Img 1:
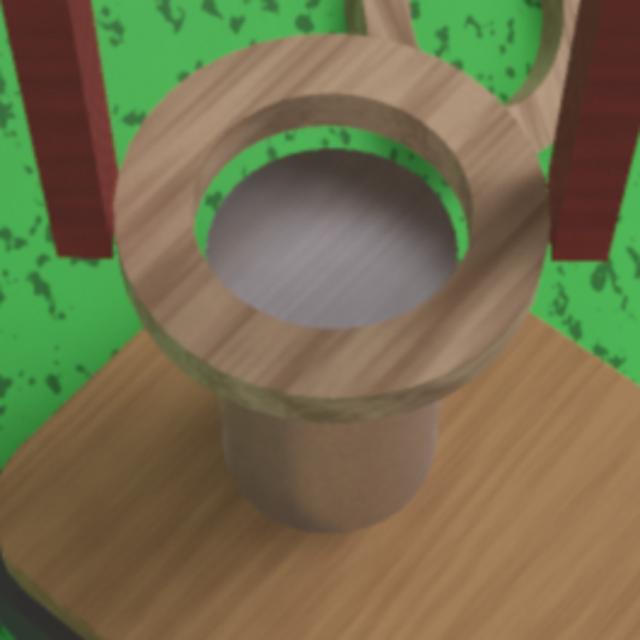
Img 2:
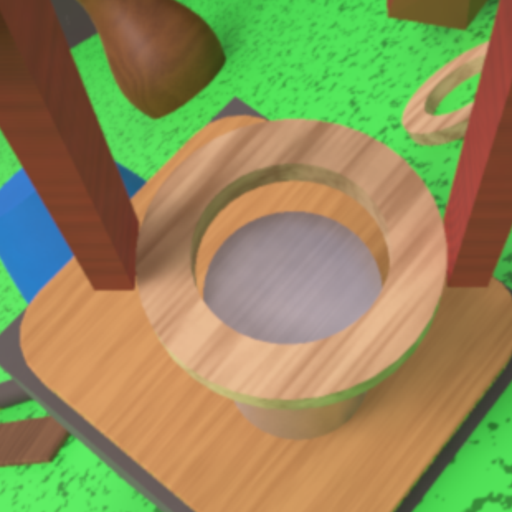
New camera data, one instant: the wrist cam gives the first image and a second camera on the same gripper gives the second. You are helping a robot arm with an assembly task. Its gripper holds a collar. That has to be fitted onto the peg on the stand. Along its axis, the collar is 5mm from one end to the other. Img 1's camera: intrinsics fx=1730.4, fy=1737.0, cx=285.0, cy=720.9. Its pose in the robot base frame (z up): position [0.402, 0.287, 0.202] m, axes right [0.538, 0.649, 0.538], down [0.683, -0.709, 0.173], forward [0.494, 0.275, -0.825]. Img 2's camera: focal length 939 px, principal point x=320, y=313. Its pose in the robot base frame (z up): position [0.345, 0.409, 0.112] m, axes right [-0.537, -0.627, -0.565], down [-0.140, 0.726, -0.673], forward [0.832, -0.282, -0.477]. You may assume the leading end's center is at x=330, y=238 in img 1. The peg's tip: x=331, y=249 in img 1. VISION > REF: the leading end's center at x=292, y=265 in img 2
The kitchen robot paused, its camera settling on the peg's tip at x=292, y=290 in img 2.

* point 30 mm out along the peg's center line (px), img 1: x=334, y=25
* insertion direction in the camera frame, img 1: [0.02, 0.37, 0.93]
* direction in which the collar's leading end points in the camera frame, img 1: [-0.01, 0.36, 0.93]
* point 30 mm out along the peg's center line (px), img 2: x=284, y=186
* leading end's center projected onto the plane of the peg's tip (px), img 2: x=293, y=278
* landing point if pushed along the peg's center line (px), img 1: x=330, y=265

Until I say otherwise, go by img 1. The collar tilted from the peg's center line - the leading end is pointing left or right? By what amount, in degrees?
left, 1.7°

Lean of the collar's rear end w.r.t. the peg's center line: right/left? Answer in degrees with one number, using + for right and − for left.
1.7

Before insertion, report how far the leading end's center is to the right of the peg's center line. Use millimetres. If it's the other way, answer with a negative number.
0

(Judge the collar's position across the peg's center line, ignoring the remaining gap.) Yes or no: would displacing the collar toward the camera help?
No

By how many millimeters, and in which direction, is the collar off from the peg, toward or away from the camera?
2 mm toward the camera

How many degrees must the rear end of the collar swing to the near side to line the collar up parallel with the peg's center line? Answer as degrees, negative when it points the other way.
-1.2

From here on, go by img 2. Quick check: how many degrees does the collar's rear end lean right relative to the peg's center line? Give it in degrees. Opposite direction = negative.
-1.6

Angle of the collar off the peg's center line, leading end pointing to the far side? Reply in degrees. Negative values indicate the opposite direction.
-1.3
